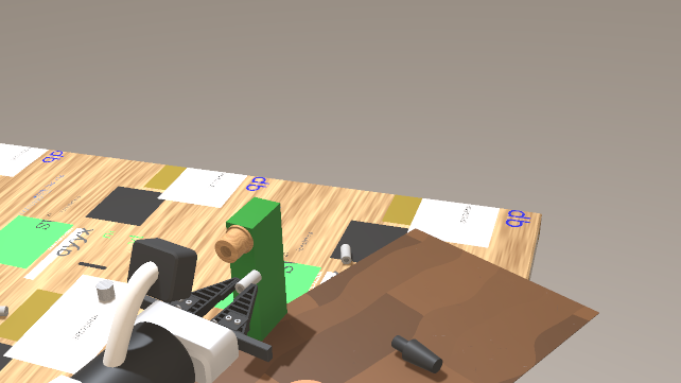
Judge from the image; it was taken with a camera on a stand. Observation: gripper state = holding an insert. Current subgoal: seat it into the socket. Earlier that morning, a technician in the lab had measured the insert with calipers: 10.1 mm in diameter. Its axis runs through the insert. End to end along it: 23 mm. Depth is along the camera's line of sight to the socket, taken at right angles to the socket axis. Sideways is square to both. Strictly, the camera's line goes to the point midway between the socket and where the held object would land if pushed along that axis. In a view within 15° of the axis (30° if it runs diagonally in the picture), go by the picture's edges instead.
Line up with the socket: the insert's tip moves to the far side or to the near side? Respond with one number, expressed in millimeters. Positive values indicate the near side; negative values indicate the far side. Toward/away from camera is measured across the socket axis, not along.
-18.6
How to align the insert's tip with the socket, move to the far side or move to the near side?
far side
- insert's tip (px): [256, 275]
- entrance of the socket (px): [225, 251]
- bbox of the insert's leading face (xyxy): [250, 270, 261, 281]
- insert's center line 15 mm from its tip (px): [245, 284]
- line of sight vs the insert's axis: 46 deg
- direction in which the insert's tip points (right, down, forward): [0.58, -0.39, 0.72]
